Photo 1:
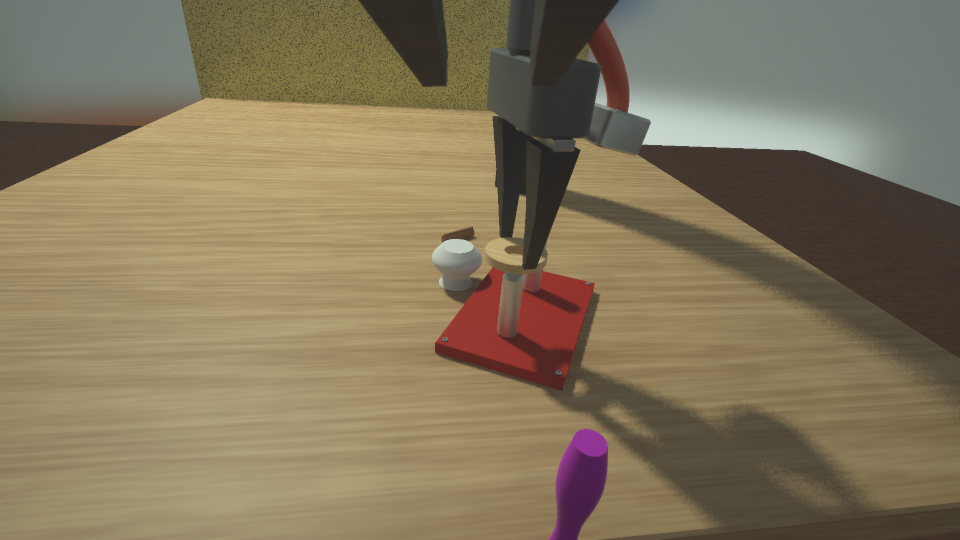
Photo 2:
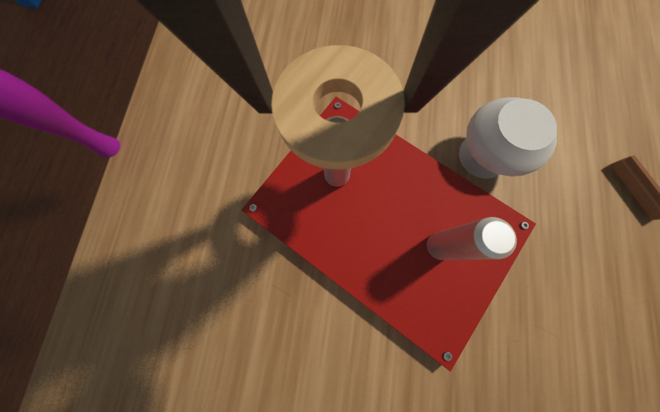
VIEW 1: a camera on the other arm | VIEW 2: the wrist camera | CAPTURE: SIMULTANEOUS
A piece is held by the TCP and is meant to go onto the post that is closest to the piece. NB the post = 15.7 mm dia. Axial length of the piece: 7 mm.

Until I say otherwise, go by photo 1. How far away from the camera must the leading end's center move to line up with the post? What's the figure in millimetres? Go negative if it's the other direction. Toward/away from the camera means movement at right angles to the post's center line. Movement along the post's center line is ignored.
0

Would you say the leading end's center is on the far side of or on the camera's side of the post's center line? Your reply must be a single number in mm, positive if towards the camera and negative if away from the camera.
0

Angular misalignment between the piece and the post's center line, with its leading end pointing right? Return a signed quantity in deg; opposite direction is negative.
0.2
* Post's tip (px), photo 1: (513, 274)
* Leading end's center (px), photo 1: (515, 258)
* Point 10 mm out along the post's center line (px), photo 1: (515, 261)
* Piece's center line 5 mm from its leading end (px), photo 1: (516, 252)
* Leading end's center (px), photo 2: (337, 112)
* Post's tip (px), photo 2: (336, 130)
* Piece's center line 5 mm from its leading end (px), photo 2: (337, 103)
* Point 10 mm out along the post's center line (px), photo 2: (336, 115)
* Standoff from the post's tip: 12 mm
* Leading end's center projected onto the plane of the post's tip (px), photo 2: (337, 130)
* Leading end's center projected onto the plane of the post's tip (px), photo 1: (513, 273)

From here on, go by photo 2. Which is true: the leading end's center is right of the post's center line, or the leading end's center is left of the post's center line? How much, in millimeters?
0 mm
